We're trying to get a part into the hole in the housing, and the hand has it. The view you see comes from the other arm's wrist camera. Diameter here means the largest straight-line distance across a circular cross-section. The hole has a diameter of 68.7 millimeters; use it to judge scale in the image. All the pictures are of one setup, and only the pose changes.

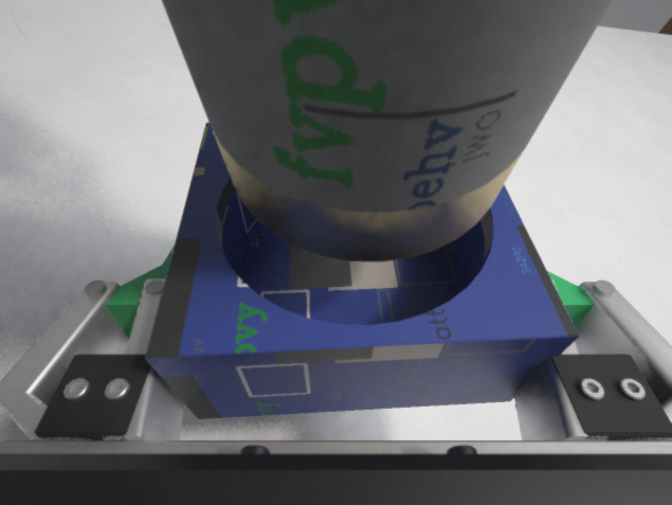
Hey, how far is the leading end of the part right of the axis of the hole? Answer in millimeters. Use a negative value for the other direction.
1.6

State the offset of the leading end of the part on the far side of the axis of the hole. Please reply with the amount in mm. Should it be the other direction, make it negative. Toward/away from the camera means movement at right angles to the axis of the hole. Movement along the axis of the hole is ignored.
6.0

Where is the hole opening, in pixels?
(353, 203)

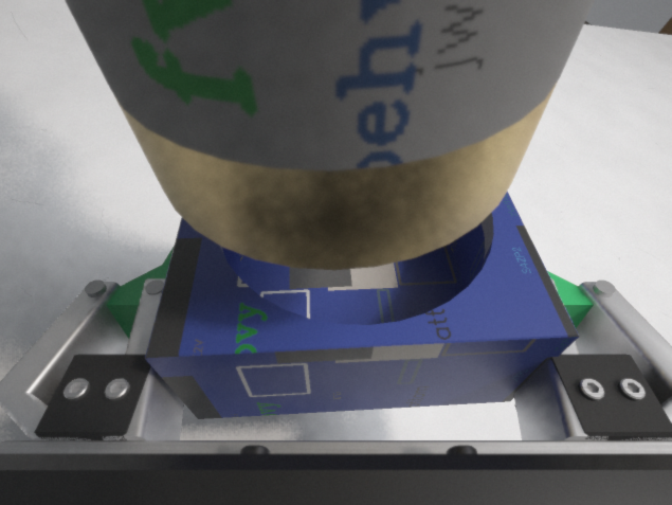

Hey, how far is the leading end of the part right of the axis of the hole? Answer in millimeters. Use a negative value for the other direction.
-4.5

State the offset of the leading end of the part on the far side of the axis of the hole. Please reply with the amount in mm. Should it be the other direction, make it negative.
-9.5

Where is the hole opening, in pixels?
(353, 203)

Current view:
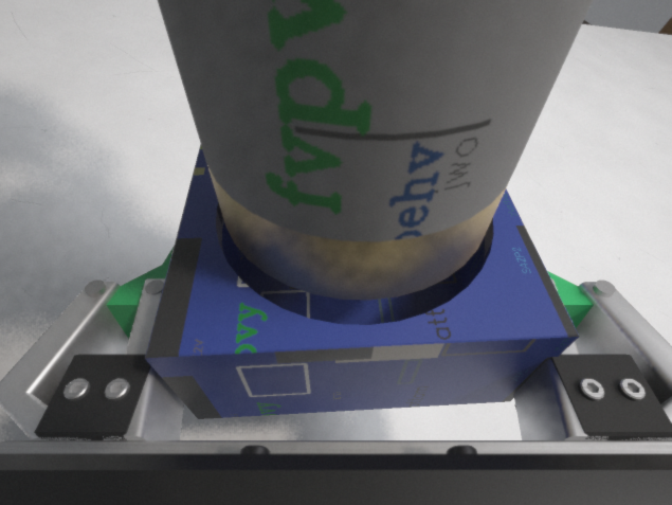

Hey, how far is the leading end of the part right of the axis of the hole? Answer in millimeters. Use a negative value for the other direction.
0.0

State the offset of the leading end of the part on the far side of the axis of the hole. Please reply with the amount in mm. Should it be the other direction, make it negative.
0.0

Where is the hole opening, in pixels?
(353, 203)
